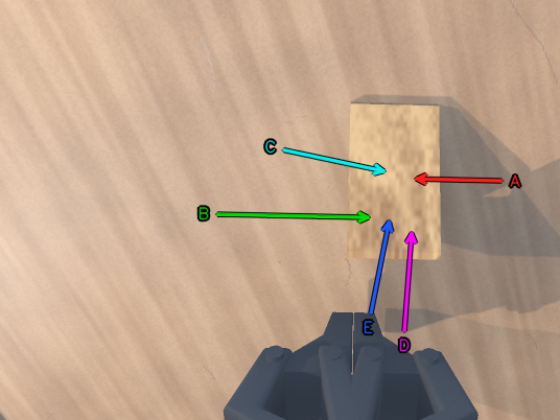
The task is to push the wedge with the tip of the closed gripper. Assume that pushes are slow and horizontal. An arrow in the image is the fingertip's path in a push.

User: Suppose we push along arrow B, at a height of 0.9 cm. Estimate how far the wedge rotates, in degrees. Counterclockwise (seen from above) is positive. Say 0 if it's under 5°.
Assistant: 26

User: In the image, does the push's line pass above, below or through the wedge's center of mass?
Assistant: Below it

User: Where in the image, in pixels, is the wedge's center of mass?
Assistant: (391, 189)

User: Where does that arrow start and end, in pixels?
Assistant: From (217, 214) to (367, 217)
